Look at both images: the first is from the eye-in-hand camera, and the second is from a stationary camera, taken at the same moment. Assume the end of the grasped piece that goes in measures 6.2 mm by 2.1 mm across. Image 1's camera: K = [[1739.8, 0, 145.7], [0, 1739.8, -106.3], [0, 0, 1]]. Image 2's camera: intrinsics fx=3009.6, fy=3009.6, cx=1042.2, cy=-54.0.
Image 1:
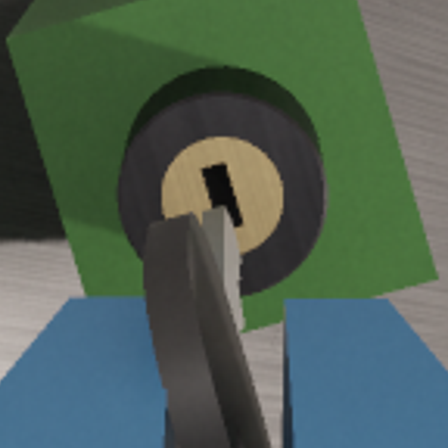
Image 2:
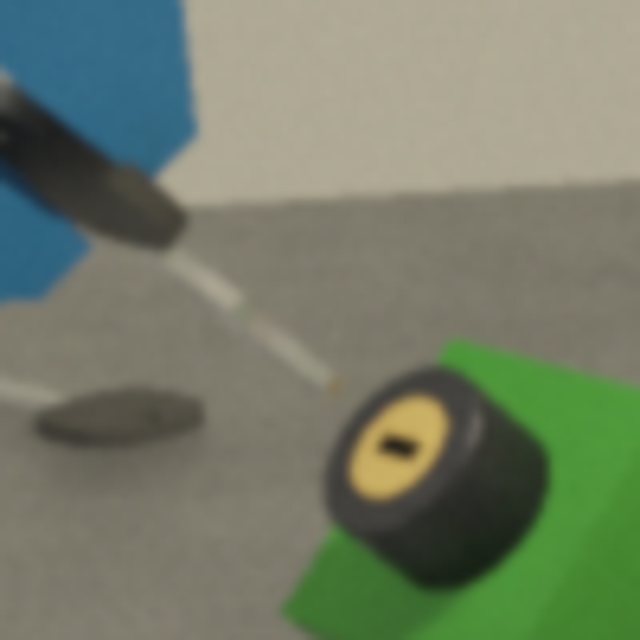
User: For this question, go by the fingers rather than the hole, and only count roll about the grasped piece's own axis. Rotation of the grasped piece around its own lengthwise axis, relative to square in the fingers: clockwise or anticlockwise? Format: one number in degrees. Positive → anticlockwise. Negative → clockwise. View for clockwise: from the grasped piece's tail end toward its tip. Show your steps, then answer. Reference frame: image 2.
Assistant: Across its tip, its midline runs from [327, 399] to [337, 383]
Square in the fingers, that would run from [325, 398] to [339, 384]
So it's rolled about 16° anticlockwise
Answer: 16
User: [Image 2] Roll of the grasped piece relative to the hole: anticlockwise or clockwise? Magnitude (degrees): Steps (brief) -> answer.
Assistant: Across its tip, its midline runs from [327, 399] to [337, 383]
Matched to the hole, that would run from [327, 399] to [337, 383]
So it's rolled about 0°
Answer: 0°
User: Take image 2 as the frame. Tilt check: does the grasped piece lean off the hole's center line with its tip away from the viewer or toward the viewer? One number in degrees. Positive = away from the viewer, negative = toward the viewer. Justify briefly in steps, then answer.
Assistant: If it were straight, the grasped piece would be seen about 54° from end-on
It's seen about 53° from end-on
Its tail end leans 54 - 53 = 1° toward the viewer, so its tip points away from the viewer
Answer: 1
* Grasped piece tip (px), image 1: [223, 230]
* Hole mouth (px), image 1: [222, 196]
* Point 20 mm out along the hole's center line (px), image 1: [221, 257]
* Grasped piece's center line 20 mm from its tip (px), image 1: [222, 300]
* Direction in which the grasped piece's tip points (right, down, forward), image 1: [0.05, -0.10, 0.99]
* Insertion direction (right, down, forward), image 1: [0.05, -0.09, 0.99]
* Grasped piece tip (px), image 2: [332, 391]
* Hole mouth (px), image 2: [398, 447]
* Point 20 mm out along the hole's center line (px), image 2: [283, 352]
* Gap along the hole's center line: 11.8 mm
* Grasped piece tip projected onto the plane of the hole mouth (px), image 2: [399, 446]
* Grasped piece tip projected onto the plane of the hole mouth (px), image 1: [223, 197]
